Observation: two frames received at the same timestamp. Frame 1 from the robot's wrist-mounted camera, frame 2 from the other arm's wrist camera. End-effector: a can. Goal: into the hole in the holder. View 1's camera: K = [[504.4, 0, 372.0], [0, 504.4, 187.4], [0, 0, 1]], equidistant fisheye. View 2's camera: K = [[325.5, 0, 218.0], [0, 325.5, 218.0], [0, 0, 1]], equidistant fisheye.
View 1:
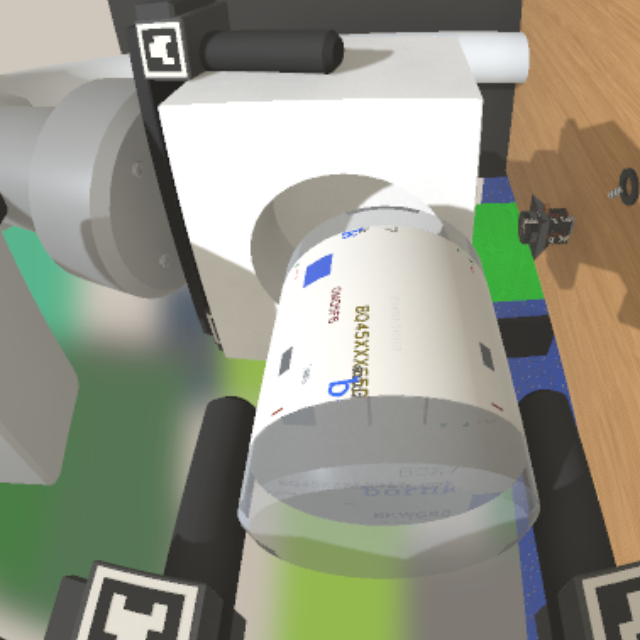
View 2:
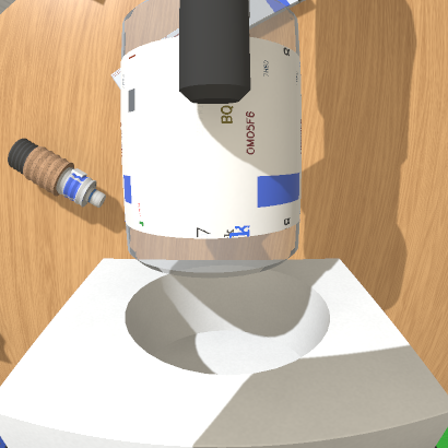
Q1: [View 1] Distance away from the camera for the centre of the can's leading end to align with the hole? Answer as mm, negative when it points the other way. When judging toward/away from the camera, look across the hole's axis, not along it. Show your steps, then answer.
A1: View 1: leading end at (384, 284), hole at (349, 263)
View 2: leading end at (213, 248), hole at (227, 305)
Let g be the gap along the axis, d the offset away from view 1's camera, and s the offset to the right in view 1
s ≈ 9.0 mm
In view 1 it looks 3.6 mm out along the axis: 0.63 g + 0.77 d - 0.04 s = 3.6
In view 2 it looks 15.5 mm out along the axis: 0.86 g - 0.05 d + 0.51 s = 15.5
Solving: g = 12.4 mm, d = -5.0 mm
=> 5.0
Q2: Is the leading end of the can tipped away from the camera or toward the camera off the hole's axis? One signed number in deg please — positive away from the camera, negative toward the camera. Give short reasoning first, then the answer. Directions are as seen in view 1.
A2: Leading end at (384, 284)
50 mm back along its center line: (388, 479)
If it were straight, that would be at (371, 480)
The difference has a component of 2.1 px toward the camera
At about 2.65 px/mm, that's 2.1 / 2.65 = 0.8 mm
Its rear end leans asin(0.8 / 50) = 1° that way, so its leading end points away from the camera
=> 1
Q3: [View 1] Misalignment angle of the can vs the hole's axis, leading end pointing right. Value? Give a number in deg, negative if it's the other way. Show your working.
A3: Leading end at (384, 284)
50 mm back along its center line: (388, 479)
If it were straight, that would be at (371, 480)
The difference has a component of 16.5 px right
At about 6.16 px/mm, that's 16.5 / 6.16 = 2.7 mm
Its rear end leans asin(2.7 / 50) = 3° that way, so its leading end points left
=> -3
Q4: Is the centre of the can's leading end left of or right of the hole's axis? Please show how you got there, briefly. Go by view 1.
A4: Leading end at (384, 284), hole at (349, 263)
Gap along the axis ≈ 12.4 mm
Pushed straight in, it lands at (386, 252)
Its miss has a component of 35.4 px right
Scale that way ≈ 3.93 px/mm
Offset = 35.4 / 3.93 = 9.0 mm
=> Right
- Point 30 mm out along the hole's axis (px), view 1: (336, 351)
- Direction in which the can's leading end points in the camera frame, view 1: [0.01, -0.49, 0.87]
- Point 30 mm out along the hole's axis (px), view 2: (228, 190)
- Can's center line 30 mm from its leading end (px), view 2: (211, 135)
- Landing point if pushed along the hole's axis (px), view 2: (213, 288)
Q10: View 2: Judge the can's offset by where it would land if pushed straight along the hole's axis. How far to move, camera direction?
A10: 9.6 mm toward the camera.
